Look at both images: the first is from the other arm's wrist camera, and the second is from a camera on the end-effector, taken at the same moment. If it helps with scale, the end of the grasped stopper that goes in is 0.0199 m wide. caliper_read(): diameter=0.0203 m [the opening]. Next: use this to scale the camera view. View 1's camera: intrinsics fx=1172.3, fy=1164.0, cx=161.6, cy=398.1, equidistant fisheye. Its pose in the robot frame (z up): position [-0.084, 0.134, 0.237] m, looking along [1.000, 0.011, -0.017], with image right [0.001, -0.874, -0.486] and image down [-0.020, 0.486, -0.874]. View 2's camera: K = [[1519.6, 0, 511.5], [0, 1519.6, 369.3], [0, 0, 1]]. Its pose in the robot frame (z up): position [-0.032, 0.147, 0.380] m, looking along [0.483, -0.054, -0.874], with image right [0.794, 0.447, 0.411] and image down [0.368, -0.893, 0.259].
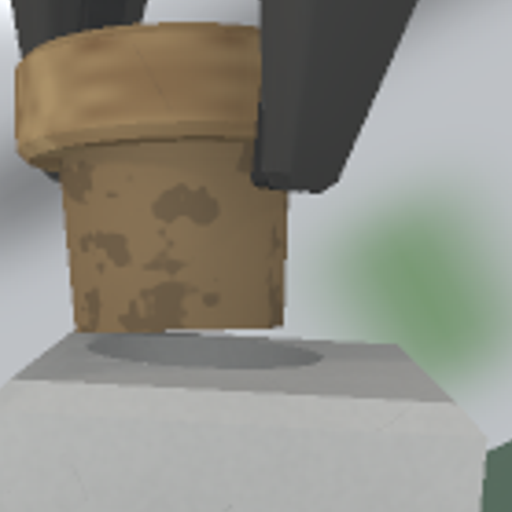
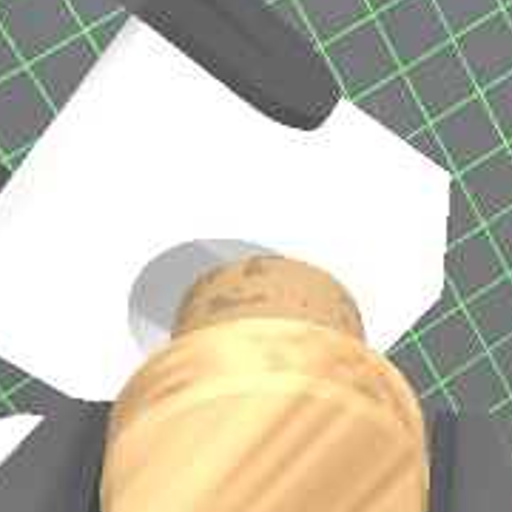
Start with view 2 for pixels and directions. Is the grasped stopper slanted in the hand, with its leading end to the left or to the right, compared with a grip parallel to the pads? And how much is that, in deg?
Left, 7 degrees
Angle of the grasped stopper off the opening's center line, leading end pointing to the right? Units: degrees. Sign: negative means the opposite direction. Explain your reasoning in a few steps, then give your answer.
Leading end at (269, 333)
20 mm back along its center line: (268, 472)
If it were straight, that would be at (238, 472)
The difference has a component of 28.8 px to the right
At about 11.64 px/mm, that's 28.8 / 11.64 = 2.5 mm
Its tail end leans asin(2.5 / 20) = 7° that way, so its leading end points to the left
Answer: -7
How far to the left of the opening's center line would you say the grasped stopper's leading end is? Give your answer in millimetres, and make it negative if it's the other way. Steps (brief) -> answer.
Leading end at (269, 333), opening at (231, 323)
Gap along the axis ≈ 1.3 mm
Pushed straight in, it lands at (270, 325)
Its miss has a component of 38.7 px to the right
Scale that way ≈ 10.39 px/mm
Offset = 38.7 / 10.39 = 3.7 mm
Answer: -3.7
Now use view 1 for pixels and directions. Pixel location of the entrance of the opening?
(204, 350)
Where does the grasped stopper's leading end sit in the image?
(179, 330)
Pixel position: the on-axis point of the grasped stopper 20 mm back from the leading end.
(172, 106)
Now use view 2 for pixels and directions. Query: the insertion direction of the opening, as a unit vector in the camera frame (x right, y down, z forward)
[0.01, -0.62, 0.78]
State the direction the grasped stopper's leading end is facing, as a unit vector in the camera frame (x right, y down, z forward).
[-0.12, -0.62, 0.77]
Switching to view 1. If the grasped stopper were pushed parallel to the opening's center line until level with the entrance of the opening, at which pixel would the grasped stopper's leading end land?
(178, 345)
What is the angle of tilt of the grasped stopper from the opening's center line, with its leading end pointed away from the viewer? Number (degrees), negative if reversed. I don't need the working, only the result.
-6
